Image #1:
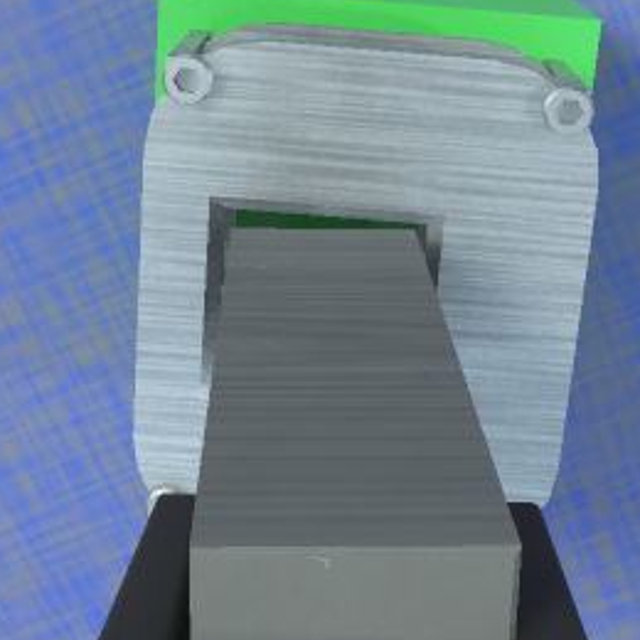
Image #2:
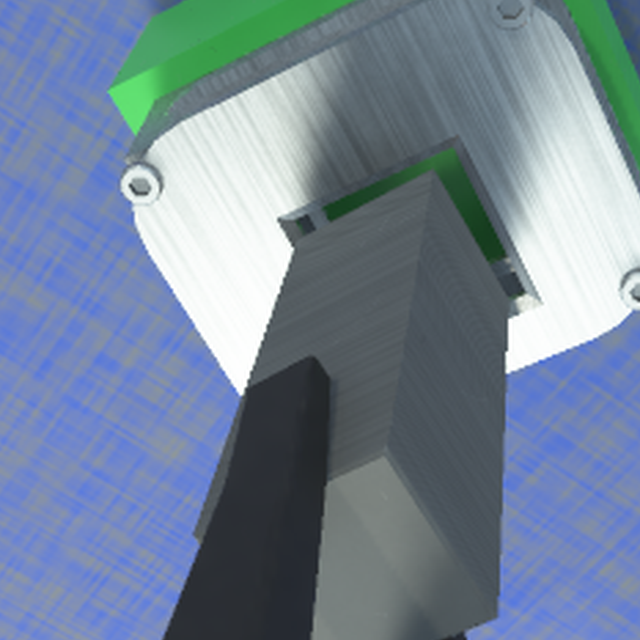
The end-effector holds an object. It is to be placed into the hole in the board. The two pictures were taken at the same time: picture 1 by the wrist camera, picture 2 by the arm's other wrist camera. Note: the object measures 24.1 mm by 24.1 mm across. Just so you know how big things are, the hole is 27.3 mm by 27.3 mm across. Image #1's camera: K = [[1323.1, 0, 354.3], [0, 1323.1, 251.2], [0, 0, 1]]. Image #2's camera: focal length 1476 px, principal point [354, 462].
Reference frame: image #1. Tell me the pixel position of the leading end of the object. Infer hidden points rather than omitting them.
[321, 313]

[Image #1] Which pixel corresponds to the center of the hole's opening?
[318, 315]

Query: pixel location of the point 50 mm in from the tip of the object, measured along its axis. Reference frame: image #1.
[336, 487]

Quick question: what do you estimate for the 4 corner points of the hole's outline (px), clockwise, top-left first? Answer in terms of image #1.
[224, 211], [428, 227], [409, 415], [213, 399]

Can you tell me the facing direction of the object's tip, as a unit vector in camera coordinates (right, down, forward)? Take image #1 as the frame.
[-0.05, -0.30, 0.95]

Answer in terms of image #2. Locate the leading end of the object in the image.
[403, 268]

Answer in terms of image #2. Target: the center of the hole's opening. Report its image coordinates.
[411, 262]

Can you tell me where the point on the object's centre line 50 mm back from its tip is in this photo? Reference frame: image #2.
[373, 428]

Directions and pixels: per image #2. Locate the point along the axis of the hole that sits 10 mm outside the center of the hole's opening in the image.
[408, 291]

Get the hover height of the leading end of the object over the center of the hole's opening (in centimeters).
0.19 cm

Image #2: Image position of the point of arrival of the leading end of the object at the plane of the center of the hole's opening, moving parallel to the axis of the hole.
[404, 262]

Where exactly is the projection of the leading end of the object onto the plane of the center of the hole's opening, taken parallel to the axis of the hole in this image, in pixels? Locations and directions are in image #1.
[322, 308]

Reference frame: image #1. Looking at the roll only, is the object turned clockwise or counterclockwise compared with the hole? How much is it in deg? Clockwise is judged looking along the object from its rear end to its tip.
Counterclockwise, 3°

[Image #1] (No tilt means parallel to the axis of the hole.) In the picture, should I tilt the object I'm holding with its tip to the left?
No

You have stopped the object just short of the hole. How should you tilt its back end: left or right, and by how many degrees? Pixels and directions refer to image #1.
Left, 3°

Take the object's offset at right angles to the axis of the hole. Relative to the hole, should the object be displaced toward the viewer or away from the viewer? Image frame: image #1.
Away from the viewer

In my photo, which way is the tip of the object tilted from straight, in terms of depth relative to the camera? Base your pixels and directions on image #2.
Away from the camera

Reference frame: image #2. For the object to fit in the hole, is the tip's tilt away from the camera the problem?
Yes
